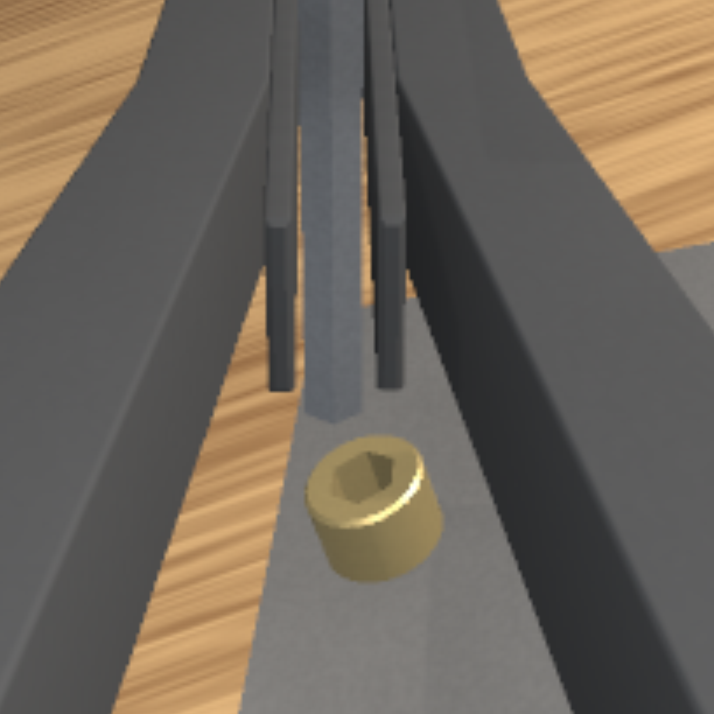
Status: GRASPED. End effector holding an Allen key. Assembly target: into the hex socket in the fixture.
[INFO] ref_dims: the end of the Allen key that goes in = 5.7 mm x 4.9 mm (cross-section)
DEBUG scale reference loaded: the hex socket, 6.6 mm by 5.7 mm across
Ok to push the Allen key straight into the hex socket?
No. Swing the Allen key's rear end 16 degrees left and 8 degrees away from the camera, pivoting on its leading end. Turn it 7 degrees clockwise, as seen from its rear end. Then slide it straight in.
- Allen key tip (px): (333, 404)
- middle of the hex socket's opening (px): (362, 476)
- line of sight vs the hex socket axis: 50 degrees
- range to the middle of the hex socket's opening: 15.6 cm
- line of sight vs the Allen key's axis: 47 degrees
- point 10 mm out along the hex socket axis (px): (328, 390)
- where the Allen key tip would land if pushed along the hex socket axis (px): (361, 477)
